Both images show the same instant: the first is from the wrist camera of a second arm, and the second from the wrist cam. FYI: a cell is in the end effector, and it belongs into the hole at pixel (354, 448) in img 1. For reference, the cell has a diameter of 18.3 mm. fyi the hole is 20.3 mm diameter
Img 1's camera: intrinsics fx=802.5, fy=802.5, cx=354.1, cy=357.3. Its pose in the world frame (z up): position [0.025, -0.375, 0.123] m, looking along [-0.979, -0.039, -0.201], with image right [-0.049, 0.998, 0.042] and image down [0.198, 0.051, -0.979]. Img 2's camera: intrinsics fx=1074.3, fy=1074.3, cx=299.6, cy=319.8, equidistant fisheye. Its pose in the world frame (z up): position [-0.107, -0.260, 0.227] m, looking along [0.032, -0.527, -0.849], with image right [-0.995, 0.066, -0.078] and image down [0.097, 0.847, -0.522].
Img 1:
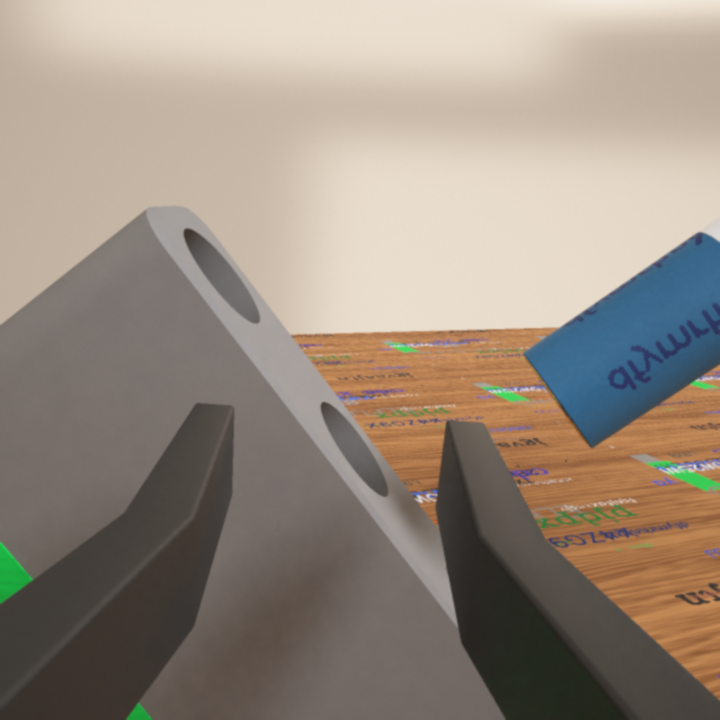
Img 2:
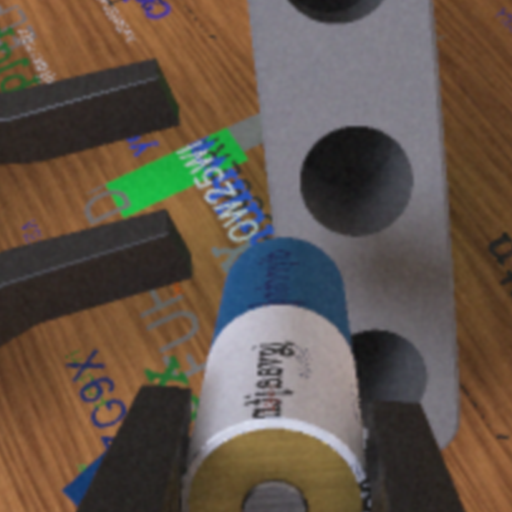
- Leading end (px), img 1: [555, 401]
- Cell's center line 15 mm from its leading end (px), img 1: [636, 346]
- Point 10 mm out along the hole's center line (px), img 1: [400, 417]
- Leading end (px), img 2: [284, 294]
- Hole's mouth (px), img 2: [356, 181]
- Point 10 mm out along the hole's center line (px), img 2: [359, 193]
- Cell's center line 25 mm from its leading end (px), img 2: [281, 354]
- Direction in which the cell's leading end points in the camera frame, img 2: [0.00, -0.33, 0.94]
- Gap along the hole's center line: 33 mm
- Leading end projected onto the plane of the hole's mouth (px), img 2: [286, 237]
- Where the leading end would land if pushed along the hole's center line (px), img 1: [383, 516]
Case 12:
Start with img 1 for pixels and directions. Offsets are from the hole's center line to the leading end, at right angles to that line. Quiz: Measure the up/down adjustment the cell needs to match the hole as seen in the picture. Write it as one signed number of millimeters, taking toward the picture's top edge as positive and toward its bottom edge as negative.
+12 mm
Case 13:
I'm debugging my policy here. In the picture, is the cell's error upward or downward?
Downward
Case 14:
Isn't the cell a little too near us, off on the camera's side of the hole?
Yes
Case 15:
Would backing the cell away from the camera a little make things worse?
No
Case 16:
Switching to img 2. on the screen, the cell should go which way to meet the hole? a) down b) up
b
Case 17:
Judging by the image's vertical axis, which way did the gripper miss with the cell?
Down
